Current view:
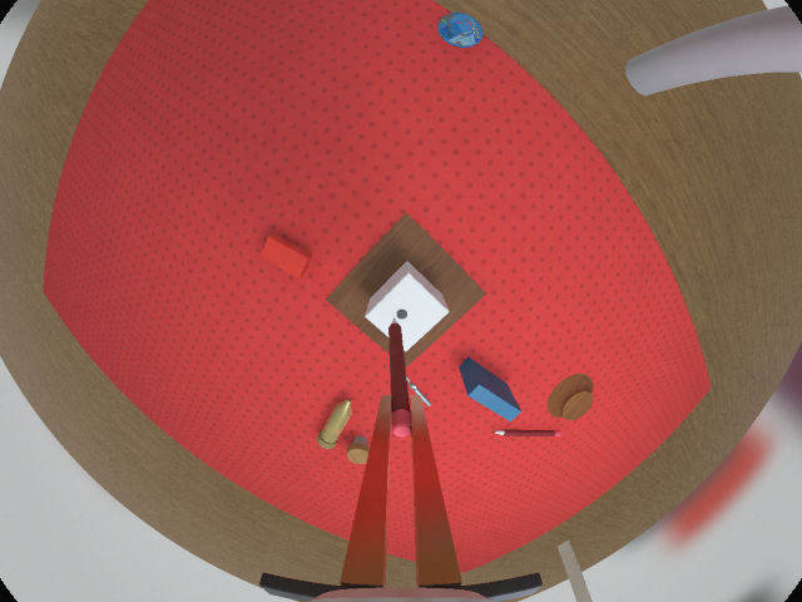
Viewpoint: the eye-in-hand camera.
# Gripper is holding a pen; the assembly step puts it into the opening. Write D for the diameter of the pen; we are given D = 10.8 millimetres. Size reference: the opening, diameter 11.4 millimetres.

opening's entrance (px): (401, 314)
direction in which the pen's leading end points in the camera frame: [-0.05, -0.41, 0.91]
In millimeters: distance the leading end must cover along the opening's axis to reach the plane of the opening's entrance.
Unclear from this far: roughly 16 to 48 mm. A closer look would settle it.
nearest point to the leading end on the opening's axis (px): (402, 327)
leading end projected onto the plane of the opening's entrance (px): (394, 305)
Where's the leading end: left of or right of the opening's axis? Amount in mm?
left, 7.2 mm
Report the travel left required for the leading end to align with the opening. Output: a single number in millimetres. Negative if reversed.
-7.2
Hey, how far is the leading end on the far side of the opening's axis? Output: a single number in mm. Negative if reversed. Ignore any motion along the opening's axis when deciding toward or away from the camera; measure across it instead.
-8.8
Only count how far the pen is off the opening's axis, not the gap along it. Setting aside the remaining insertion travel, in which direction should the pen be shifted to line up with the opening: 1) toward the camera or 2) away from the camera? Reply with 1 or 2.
2
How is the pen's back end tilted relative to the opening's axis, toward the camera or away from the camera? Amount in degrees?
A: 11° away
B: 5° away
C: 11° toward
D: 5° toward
B
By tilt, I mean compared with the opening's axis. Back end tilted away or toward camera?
away
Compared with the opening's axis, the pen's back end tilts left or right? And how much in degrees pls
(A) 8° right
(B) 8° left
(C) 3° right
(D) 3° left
C
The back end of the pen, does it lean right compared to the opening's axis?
yes
